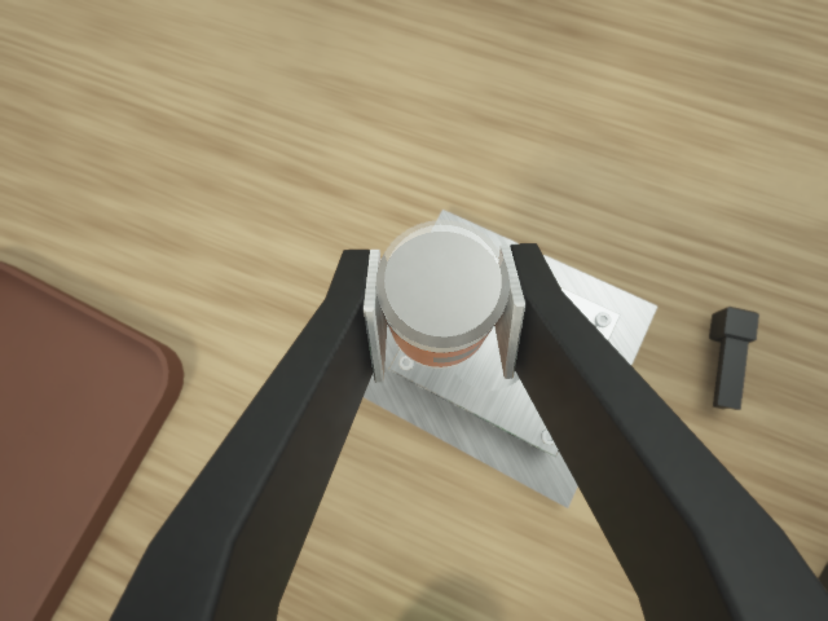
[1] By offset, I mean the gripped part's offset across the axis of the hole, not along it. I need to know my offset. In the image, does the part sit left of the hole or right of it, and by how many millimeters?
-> Left of it, 18.6 mm
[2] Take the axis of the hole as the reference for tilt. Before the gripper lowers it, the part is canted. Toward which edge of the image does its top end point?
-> Right
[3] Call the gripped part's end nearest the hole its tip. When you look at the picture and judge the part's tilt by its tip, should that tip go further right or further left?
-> The tip should go further right.
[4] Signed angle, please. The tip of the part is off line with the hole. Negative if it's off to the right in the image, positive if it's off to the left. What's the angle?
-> 3°
